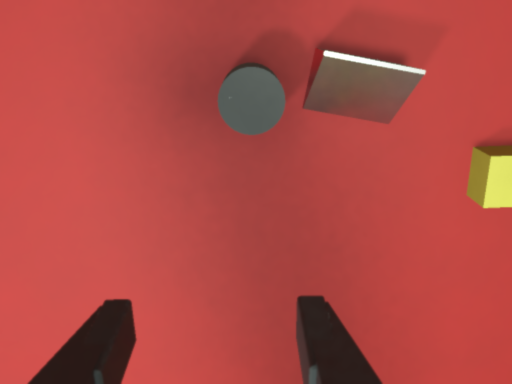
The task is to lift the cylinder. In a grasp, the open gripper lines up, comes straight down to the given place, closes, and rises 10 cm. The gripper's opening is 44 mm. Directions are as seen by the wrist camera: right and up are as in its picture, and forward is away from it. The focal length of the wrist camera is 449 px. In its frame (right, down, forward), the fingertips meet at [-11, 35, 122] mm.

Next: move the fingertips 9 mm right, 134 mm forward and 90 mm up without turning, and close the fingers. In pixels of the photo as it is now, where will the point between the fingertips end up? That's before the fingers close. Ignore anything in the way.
[251, 95]

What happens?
It's held firmly, and lifts cleanly.

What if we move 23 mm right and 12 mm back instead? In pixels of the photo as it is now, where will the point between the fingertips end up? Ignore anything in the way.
[302, 332]

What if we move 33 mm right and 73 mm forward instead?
[306, 271]

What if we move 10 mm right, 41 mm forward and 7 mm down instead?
[254, 307]

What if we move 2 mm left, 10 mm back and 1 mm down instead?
[202, 336]

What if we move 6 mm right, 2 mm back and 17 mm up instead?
[239, 255]

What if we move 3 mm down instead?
[215, 330]

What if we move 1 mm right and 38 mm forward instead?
[229, 288]

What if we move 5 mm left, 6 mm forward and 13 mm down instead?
[201, 358]
